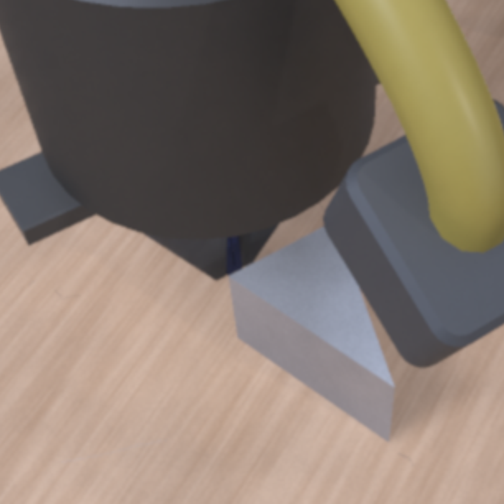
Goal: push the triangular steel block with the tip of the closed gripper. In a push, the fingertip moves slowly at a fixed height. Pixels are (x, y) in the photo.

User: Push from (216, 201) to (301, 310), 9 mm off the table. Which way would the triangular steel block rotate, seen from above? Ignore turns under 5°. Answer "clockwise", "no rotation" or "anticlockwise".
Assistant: no rotation
